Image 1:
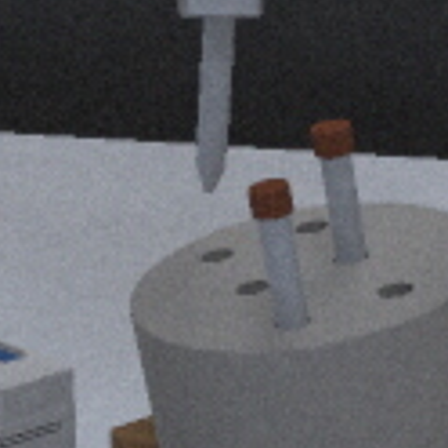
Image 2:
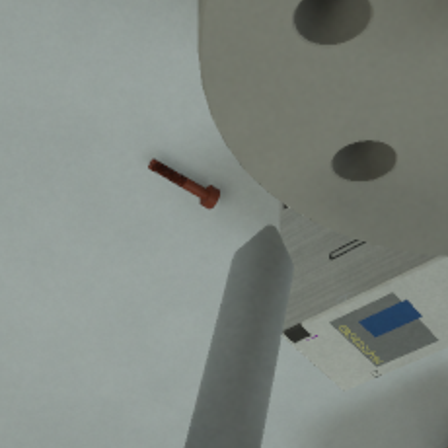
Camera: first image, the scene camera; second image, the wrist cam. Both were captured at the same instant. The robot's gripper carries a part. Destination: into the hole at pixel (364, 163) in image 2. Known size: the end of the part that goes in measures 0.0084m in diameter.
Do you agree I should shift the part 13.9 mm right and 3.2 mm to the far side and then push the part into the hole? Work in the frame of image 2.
Not yet. Swing the part's tail end 8.5° right and 15.9° to the far side, pivoting on its leading end. Then make that move, and guide it straight in.
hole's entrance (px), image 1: (216, 255)
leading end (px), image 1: (209, 193)
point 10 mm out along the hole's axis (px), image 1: (210, 221)
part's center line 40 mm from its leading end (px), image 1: (217, 47)
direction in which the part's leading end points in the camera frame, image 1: [-0.06, 0.96, 0.25]
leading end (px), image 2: (270, 230)
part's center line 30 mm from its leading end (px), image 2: (235, 391)
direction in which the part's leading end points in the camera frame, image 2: [0.20, -0.71, 0.67]
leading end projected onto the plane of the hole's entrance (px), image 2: (267, 158)
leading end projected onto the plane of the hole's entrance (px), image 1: (217, 236)
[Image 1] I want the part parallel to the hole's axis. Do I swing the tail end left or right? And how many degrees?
left, 14.3°
